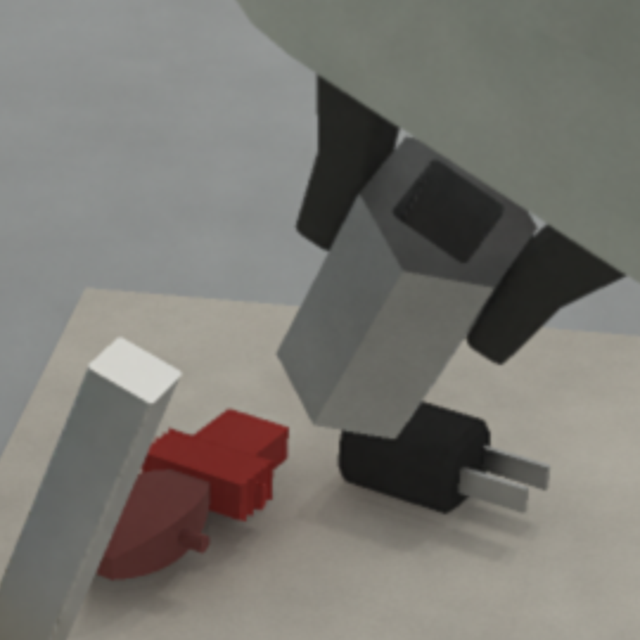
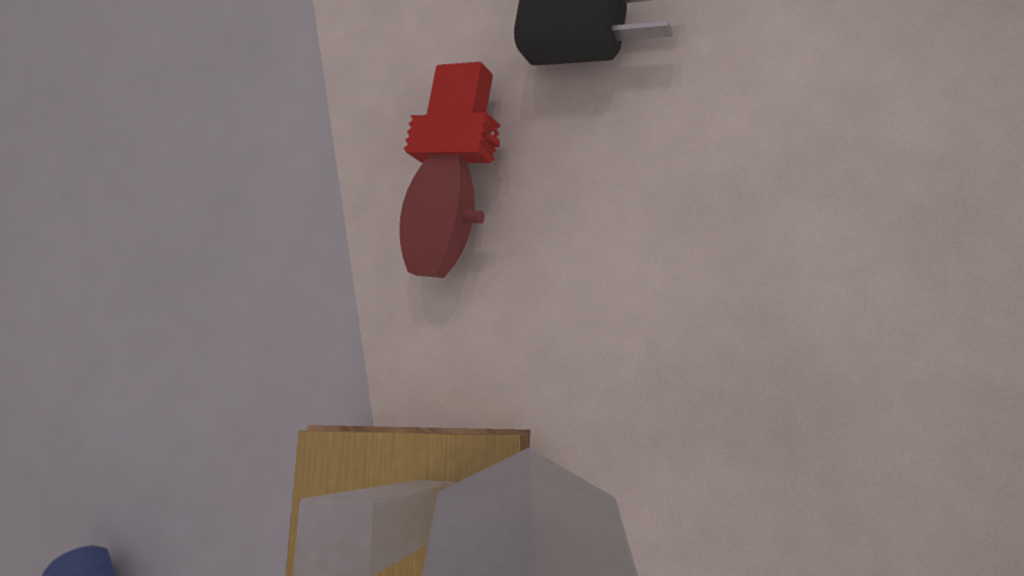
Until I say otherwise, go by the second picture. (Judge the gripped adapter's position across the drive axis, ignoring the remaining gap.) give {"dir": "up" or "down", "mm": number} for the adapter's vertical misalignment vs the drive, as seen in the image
{"dir": "up", "mm": 2}
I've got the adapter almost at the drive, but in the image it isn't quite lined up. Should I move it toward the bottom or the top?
bottom
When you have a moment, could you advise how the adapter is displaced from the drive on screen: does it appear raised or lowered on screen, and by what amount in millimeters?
Raised, 2 mm
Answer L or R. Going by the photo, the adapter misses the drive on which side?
R
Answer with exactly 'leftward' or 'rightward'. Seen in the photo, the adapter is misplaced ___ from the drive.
rightward
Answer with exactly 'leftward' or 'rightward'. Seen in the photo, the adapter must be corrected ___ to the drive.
leftward
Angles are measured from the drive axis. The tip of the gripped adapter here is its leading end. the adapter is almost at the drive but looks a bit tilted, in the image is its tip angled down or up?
its tip is angled up.
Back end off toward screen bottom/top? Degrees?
Toward screen bottom, 26°
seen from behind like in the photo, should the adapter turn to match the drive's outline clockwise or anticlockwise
anticlockwise
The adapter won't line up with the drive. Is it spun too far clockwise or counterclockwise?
It's spun 2° too far clockwise.
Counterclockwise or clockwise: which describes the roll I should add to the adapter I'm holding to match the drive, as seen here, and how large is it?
Counterclockwise, 2°.
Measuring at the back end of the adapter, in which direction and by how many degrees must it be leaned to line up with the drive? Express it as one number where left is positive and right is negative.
+5°
